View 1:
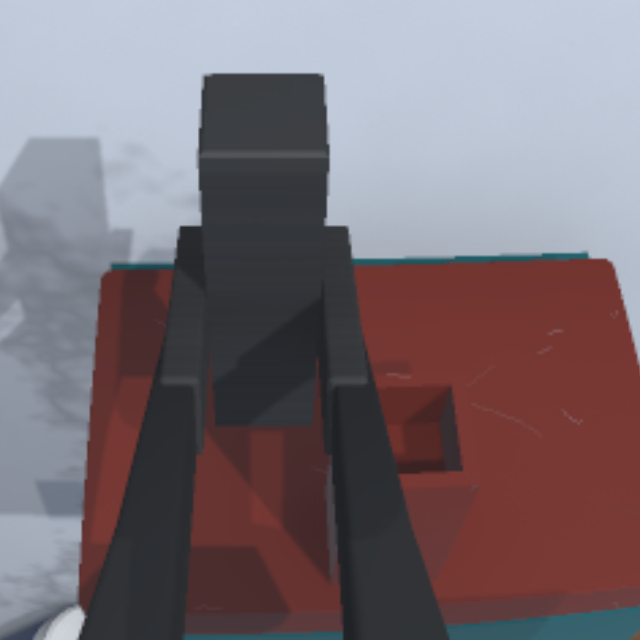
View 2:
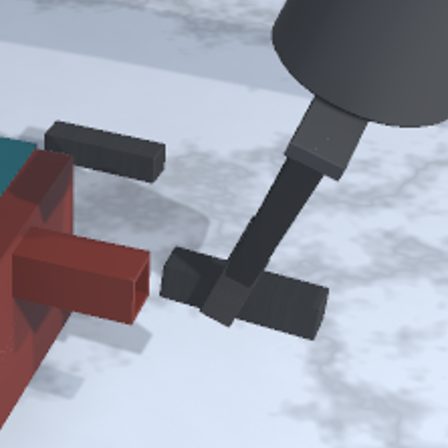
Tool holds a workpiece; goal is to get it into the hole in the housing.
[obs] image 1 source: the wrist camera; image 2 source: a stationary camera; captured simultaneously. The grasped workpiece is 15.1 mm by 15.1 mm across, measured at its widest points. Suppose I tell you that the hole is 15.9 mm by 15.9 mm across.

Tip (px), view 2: x=166, y=271
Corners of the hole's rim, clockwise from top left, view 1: x=356, y=388, x=451, y=384, x=462, y=470, x=363, y=475
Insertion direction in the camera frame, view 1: [0.00, 0.66, 0.75]
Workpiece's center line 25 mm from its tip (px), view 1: x=263, y=291
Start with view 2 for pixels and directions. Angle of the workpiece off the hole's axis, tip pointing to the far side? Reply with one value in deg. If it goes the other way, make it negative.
-3
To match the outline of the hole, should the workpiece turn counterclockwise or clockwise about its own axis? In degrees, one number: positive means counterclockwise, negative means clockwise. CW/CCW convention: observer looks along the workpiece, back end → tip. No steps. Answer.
1
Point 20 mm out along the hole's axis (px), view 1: x=425, y=367
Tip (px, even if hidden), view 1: x=263, y=388
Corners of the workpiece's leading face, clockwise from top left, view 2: x=174, y=247, x=170, y=275, x=159, y=294, x=163, y=266
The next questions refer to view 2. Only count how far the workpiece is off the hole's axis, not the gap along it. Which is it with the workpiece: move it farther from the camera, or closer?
Move it closer to the camera, 22.7 mm.
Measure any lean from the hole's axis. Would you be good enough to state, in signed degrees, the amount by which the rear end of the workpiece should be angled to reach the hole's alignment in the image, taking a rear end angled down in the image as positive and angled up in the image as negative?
-4°
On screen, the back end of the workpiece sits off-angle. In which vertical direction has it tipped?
Down
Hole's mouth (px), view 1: x=409, y=429
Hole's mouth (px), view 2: x=141, y=288
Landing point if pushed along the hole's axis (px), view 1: x=263, y=396
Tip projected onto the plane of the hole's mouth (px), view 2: x=159, y=269
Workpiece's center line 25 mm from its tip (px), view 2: x=230, y=289
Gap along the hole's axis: 2.9 mm
